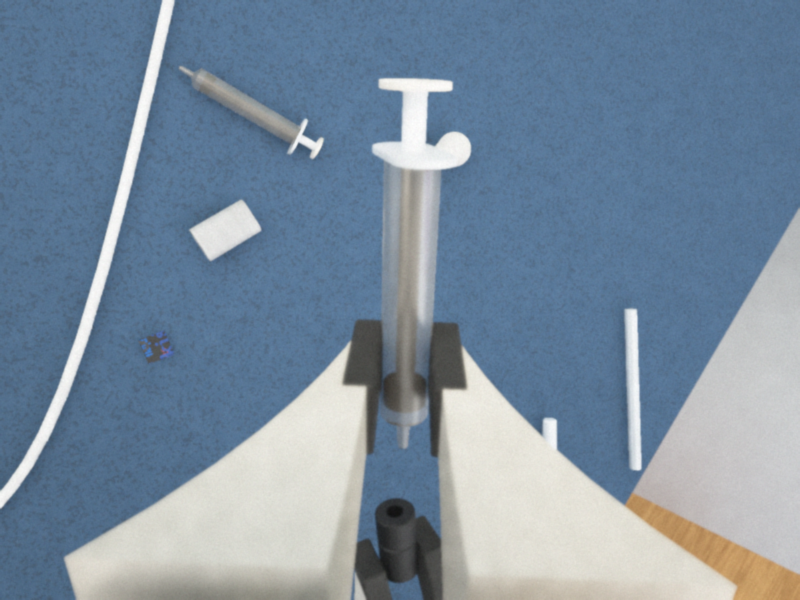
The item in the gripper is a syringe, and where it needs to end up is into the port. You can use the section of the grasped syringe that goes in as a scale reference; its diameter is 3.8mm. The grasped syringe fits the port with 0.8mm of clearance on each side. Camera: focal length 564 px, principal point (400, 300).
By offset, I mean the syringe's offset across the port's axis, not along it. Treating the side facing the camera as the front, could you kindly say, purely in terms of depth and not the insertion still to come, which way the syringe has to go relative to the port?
Toward the back
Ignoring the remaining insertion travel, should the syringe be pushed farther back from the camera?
Yes.
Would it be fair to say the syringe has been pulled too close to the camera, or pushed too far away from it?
pulled
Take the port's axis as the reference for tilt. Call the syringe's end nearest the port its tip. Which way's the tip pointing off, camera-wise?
Away from the camera.
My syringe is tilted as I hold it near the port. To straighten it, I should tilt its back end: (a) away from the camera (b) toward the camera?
a
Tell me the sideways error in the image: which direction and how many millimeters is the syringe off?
Right, 4 mm
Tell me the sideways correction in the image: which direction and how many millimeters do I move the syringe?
Left, 4 mm
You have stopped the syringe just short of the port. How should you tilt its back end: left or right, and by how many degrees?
Left, 5°
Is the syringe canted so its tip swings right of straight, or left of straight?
Left
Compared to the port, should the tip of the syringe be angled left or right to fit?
Right.
